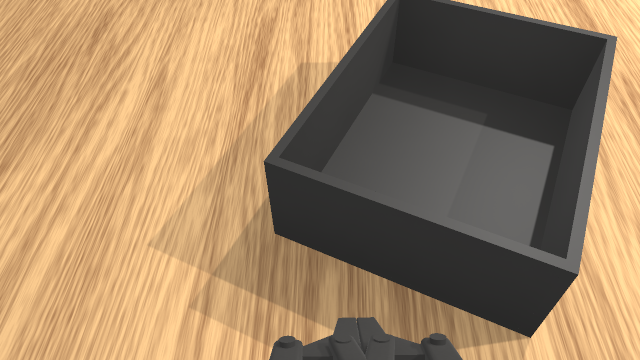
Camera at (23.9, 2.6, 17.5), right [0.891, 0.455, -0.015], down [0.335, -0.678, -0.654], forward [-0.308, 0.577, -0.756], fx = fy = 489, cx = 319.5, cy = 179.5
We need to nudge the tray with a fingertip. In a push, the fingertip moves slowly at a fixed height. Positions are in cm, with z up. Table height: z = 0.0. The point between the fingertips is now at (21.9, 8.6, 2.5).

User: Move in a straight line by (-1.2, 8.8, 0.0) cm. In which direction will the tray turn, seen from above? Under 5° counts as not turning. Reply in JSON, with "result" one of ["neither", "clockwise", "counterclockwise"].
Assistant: {"result": "clockwise"}

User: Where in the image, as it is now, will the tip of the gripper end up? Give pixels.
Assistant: (415, 148)

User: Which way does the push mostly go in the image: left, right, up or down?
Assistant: up

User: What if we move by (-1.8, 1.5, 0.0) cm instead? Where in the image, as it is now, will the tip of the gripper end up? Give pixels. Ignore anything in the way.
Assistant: (327, 279)

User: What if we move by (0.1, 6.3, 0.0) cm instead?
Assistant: (425, 201)
